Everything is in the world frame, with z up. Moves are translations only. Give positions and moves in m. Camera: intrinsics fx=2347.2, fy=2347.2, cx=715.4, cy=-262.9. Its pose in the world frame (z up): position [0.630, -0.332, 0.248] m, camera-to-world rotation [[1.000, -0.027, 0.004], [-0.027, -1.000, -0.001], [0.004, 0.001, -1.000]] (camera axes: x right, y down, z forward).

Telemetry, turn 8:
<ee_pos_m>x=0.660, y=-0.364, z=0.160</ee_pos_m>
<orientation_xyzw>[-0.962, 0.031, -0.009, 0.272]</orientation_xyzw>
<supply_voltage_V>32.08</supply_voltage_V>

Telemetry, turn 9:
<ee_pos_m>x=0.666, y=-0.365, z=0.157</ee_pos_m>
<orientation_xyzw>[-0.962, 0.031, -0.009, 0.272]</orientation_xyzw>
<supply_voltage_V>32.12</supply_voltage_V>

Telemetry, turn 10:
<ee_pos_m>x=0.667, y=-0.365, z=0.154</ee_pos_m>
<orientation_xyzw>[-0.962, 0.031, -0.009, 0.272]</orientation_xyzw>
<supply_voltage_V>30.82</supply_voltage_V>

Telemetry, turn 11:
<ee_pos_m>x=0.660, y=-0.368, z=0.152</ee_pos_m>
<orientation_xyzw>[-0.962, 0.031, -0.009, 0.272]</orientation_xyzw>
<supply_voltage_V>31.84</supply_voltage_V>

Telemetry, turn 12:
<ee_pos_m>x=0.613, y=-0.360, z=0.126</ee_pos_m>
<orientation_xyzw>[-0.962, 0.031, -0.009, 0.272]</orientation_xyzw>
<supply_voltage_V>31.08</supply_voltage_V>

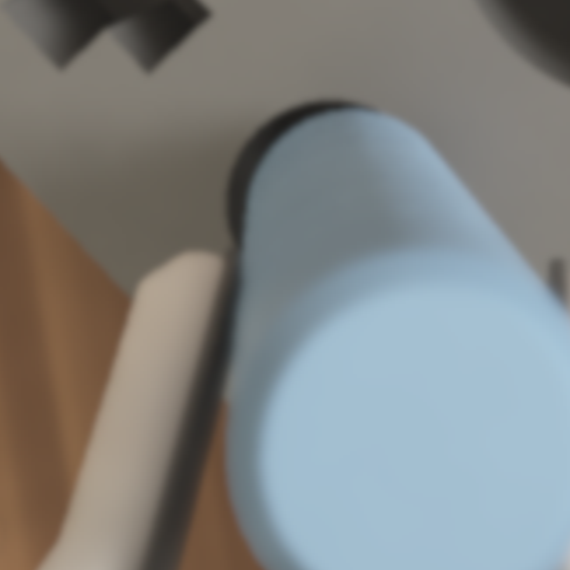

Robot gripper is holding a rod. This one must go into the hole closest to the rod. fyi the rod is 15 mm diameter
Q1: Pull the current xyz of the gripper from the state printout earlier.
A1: x=0.613, y=-0.360, z=0.126
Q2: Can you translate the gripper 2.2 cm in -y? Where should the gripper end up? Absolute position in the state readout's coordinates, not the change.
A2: x=0.613, y=-0.382, z=0.126
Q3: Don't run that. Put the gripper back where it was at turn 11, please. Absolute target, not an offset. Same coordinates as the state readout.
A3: x=0.660, y=-0.368, z=0.152
